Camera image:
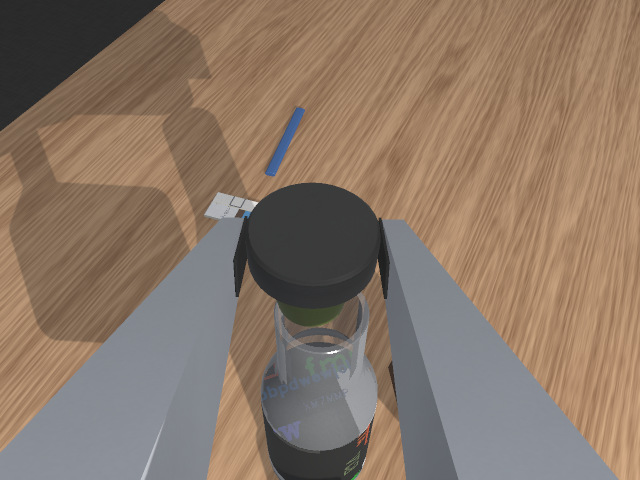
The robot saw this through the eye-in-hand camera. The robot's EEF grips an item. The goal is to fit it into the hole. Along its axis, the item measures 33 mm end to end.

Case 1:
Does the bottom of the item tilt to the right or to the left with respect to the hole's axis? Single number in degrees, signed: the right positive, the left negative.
-1
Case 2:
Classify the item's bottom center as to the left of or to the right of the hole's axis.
Left
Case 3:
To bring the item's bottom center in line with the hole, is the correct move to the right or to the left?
Right
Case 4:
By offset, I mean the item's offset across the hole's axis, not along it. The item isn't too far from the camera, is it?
No, it isn't.
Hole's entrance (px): (321, 310)
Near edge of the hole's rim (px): (321, 347)
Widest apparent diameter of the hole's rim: 82 px
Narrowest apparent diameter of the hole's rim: 69 px
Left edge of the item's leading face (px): (277, 297)
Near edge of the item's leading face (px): (310, 326)
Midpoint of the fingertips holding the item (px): (313, 233)
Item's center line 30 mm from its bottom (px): (312, 236)
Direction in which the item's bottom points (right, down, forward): [-0.03, 0.64, 0.77]
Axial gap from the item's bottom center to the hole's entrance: 1.1 cm
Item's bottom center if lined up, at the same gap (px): (322, 292)
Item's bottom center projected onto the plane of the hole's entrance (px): (310, 316)
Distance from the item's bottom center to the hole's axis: 0.4 cm
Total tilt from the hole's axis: 1°
